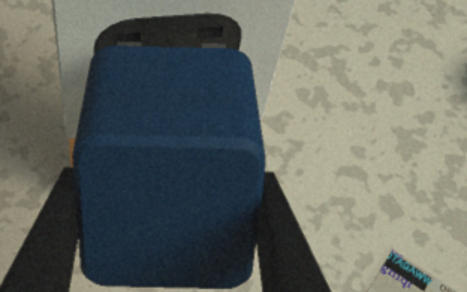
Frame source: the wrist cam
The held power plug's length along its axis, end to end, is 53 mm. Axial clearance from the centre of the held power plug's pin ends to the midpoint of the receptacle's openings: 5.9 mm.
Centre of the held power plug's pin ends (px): [170, 77]
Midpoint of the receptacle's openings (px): [167, 58]
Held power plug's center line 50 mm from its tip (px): [167, 210]
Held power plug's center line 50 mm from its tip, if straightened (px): [203, 250]
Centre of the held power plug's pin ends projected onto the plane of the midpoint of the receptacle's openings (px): [167, 61]
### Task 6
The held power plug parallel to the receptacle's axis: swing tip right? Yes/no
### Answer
No
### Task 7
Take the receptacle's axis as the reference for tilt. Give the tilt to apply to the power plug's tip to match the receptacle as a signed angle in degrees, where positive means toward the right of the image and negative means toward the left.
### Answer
-7°
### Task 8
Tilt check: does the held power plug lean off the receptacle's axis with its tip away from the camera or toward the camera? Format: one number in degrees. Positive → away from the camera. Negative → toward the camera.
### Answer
20
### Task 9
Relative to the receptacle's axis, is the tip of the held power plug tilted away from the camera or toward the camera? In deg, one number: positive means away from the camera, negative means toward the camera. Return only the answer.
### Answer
20
